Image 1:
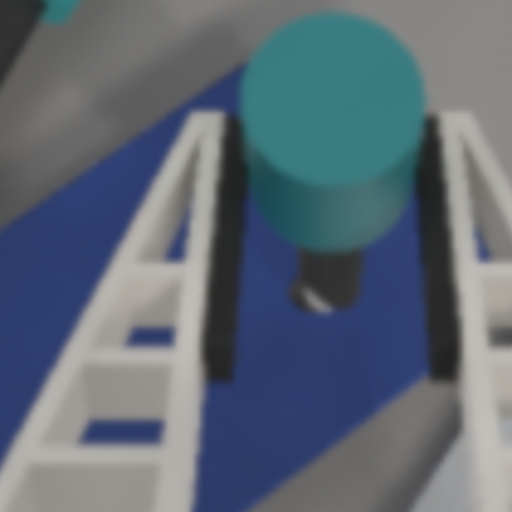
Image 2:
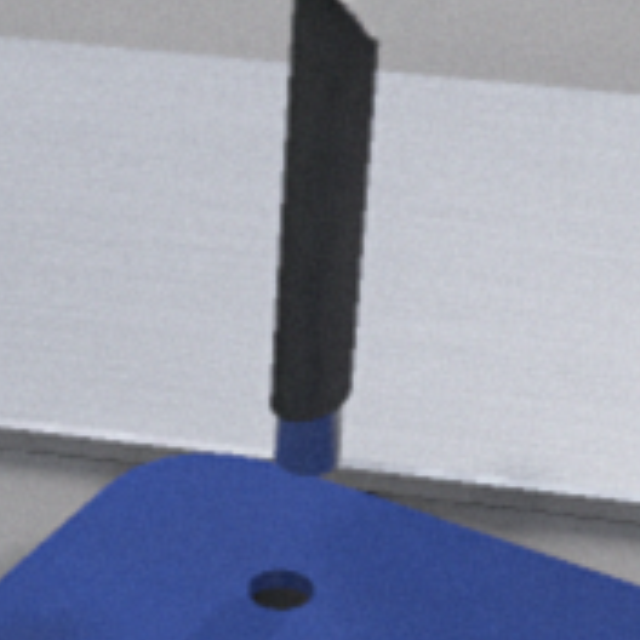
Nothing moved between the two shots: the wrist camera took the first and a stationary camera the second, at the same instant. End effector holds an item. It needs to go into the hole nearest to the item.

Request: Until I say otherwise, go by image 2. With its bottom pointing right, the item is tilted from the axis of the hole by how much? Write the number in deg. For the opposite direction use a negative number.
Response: -2.0
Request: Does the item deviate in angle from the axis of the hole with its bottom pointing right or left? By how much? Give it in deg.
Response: Left, 2.0 degrees
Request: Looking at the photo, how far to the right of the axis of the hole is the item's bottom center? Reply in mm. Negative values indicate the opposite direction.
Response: 1.9
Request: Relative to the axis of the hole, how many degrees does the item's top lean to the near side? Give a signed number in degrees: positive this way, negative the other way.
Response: -1.4
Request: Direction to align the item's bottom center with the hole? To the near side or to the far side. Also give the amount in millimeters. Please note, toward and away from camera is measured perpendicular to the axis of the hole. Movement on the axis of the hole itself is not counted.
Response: Near side, 3.0 mm
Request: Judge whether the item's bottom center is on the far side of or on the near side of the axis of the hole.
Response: Far side
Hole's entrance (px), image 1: [311, 290]
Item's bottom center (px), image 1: [328, 288]
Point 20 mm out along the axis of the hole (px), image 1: [309, 239]
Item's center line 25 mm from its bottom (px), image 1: [329, 228]
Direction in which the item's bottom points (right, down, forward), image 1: [-0.01, 0.35, 0.94]
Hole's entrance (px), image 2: [280, 589]
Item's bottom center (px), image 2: [306, 459]
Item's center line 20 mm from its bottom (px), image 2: [321, 238]
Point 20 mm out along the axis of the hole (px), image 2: [284, 384]
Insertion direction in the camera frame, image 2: [0.00, 0.81, 0.59]
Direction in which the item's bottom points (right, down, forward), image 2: [-0.03, 0.82, 0.57]
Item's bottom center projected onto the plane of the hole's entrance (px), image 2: [304, 568]
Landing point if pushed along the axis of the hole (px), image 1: [328, 314]
